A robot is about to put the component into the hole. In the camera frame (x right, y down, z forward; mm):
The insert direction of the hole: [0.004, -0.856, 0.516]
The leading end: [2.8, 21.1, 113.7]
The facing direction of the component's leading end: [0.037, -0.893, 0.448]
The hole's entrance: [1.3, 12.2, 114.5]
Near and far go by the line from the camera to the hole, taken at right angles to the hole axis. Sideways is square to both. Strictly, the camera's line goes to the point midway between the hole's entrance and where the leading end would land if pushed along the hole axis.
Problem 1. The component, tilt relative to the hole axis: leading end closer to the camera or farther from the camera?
closer

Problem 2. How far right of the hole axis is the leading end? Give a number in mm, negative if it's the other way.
1.5

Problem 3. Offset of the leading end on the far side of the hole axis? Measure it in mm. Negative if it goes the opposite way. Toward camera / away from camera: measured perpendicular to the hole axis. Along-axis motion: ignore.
4.0

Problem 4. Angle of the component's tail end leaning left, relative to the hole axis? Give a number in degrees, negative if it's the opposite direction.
2
